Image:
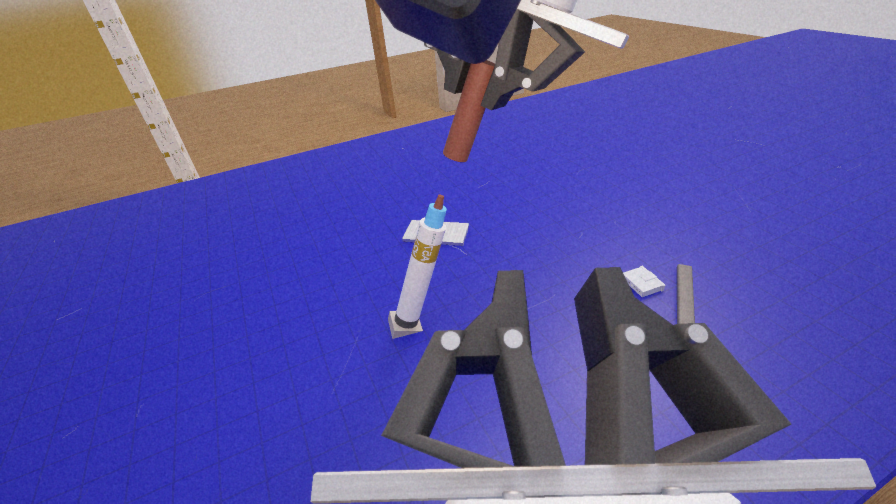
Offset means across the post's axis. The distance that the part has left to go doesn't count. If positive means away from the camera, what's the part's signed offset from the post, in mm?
+5.3 mm
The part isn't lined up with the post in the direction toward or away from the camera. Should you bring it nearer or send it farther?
Nearer
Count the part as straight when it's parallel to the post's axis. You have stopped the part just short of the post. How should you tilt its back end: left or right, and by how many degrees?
Left, 3°
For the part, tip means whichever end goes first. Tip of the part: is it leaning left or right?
Left.
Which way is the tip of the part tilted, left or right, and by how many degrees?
Left, 3 degrees
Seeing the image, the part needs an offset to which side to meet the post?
The left
